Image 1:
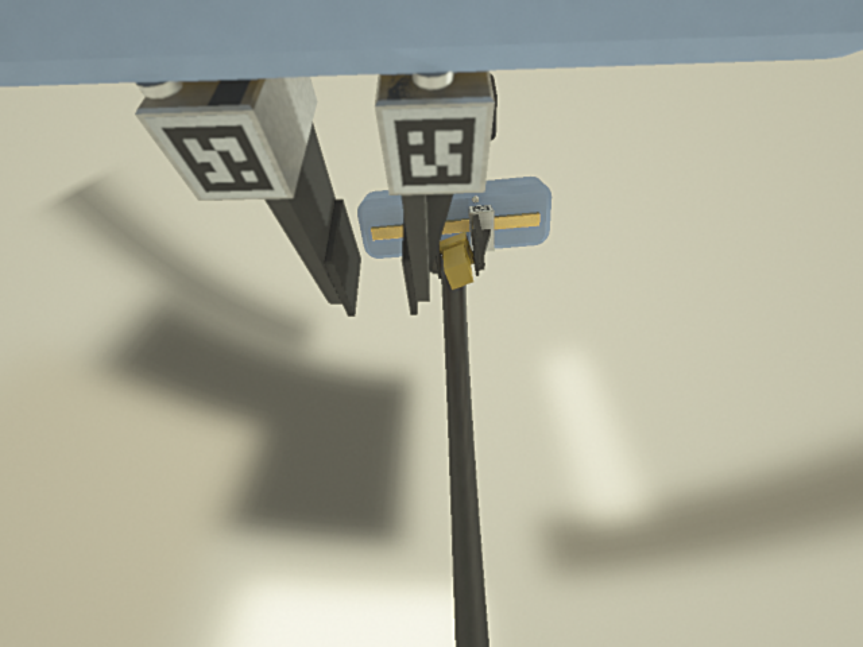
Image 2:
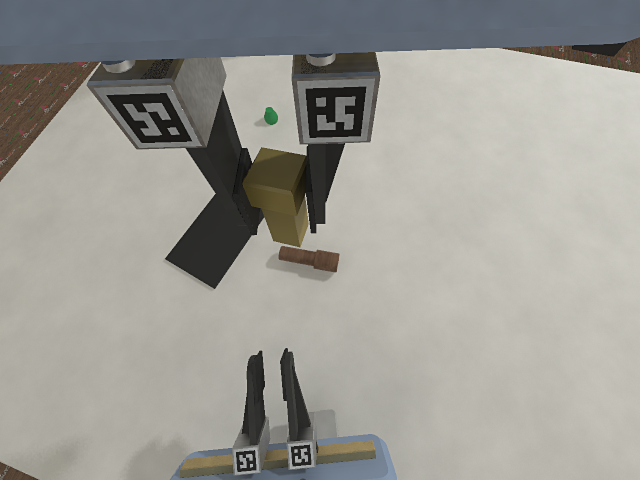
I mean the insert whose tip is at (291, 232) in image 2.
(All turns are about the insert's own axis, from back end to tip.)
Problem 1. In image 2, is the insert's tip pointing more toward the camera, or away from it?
Away

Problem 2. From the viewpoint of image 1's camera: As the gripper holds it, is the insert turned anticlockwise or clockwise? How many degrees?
16° anticlockwise
